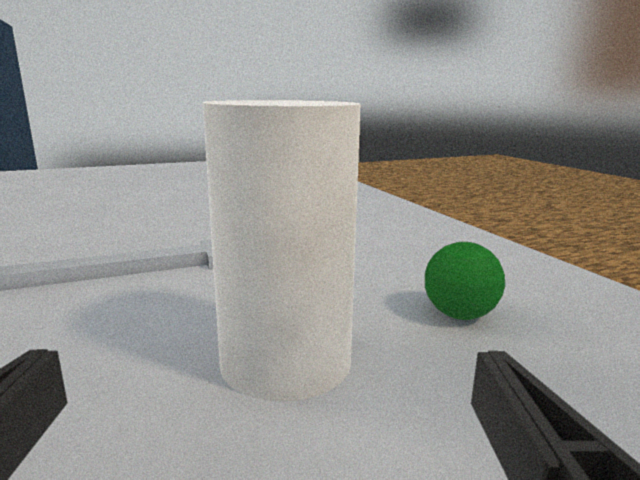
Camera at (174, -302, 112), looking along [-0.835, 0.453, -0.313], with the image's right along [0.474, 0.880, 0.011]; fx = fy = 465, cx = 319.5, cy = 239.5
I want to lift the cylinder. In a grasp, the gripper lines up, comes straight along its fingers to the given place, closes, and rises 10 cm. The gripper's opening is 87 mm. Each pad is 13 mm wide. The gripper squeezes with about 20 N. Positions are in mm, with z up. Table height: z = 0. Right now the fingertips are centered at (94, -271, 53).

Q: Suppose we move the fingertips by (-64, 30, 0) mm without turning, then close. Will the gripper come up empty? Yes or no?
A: Yes

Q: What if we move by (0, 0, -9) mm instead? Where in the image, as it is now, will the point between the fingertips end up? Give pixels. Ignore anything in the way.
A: (268, 412)

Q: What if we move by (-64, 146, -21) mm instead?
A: (501, 261)

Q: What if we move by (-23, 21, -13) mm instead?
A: (307, 354)

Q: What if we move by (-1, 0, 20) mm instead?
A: (264, 289)

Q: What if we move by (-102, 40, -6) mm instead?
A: (264, 242)

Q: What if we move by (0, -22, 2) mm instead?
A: (160, 397)
